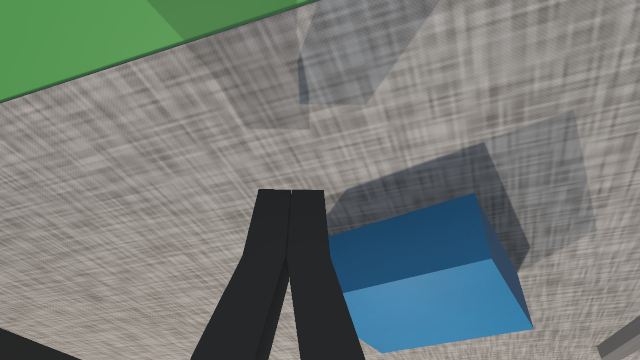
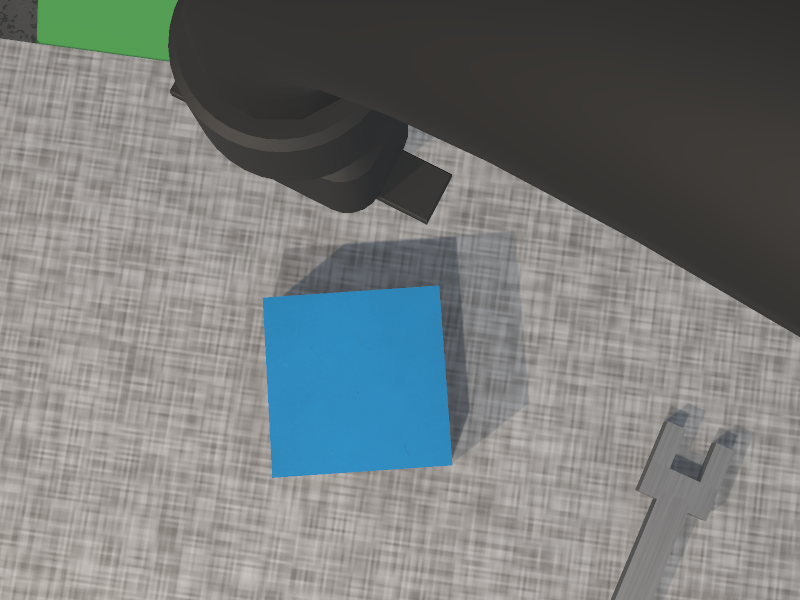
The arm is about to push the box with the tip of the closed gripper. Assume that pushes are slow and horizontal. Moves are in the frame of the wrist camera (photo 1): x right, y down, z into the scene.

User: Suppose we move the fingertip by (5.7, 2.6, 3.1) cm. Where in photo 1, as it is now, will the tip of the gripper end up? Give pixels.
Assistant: (441, 265)

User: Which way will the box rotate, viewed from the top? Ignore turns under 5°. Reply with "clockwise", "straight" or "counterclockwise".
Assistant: clockwise
